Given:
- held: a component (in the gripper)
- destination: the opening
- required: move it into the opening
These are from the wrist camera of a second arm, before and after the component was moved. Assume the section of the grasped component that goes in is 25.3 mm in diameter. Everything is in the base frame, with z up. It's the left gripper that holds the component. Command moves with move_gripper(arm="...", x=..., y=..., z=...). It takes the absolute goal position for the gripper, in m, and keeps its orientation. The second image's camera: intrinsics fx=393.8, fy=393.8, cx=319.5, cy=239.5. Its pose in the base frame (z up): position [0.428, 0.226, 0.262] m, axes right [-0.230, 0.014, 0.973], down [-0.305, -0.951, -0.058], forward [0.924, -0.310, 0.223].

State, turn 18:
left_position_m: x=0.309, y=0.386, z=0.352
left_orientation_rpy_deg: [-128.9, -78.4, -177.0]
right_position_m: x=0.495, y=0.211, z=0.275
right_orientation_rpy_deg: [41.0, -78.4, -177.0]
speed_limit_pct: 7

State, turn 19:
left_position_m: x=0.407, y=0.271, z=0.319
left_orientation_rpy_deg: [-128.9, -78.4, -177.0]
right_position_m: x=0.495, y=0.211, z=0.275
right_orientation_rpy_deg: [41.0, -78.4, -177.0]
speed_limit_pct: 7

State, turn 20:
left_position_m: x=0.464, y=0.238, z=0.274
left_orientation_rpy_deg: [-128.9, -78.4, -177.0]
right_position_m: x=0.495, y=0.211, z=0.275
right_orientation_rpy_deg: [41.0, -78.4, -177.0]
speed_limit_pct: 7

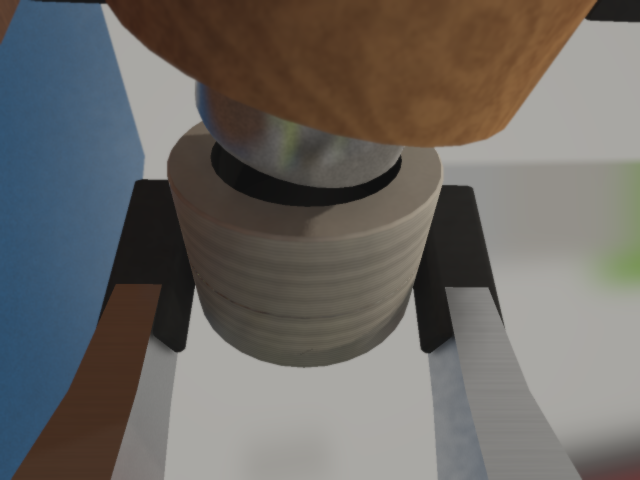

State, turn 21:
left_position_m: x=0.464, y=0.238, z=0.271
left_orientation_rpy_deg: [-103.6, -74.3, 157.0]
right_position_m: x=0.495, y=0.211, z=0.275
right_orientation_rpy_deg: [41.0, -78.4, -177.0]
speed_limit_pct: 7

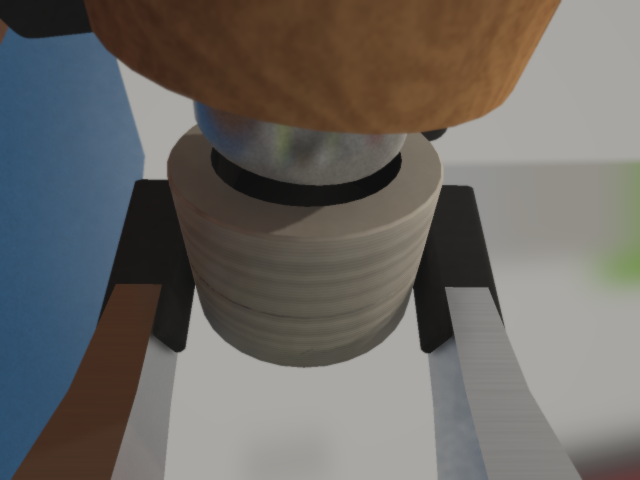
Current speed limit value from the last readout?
7%
